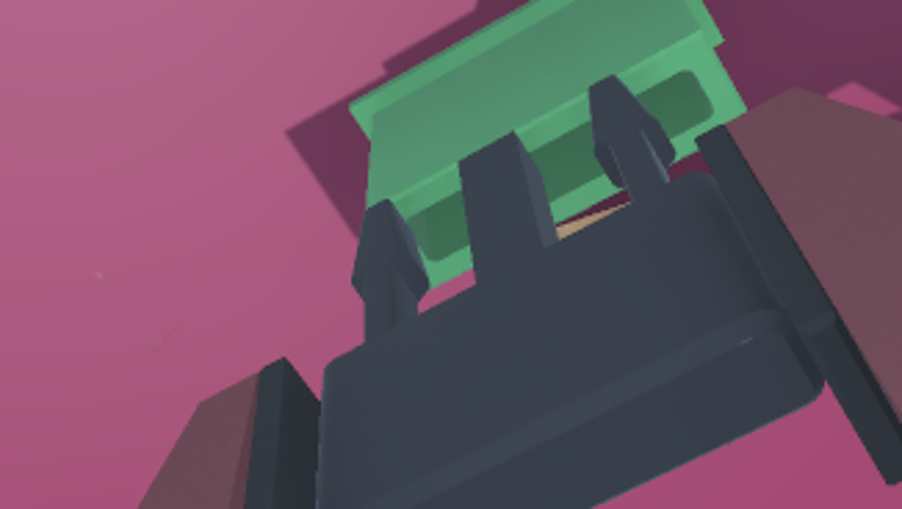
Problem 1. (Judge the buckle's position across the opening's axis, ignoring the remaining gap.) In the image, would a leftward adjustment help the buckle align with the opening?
No
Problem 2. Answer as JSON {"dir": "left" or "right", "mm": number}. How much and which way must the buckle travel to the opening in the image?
{"dir": "right", "mm": 5.3}
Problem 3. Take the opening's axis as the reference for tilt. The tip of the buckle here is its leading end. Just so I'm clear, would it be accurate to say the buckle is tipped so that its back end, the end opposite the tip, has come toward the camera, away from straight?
No
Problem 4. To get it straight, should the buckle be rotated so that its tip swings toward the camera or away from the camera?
Away from the camera
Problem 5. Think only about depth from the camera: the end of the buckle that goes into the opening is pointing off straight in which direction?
Toward the camera
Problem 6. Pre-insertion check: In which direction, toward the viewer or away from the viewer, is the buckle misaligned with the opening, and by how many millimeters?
Toward the viewer, 1.8 mm
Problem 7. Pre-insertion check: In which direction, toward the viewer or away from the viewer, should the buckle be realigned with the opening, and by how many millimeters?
Away from the viewer, 1.8 mm
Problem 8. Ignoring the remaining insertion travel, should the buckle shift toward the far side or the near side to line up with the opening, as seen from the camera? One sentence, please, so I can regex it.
It should shift toward the far side.
